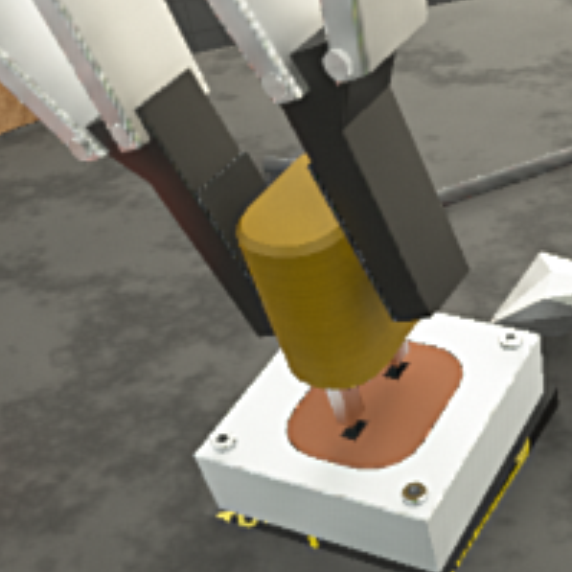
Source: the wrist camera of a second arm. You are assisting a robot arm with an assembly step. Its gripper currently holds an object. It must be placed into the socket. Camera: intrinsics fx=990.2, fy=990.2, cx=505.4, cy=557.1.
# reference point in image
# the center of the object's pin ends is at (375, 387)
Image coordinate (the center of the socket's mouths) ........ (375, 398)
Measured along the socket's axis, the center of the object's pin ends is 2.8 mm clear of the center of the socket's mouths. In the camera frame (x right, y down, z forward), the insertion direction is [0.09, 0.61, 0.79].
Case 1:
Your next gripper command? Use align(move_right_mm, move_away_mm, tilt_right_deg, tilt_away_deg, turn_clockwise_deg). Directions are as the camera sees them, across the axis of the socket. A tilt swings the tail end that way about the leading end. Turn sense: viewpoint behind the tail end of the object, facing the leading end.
align(-0.6, -0.9, 2, 0, -2)
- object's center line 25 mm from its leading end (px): (350, 304)
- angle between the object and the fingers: 19°
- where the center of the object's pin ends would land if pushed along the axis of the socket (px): (377, 395)
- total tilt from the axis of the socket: 2°
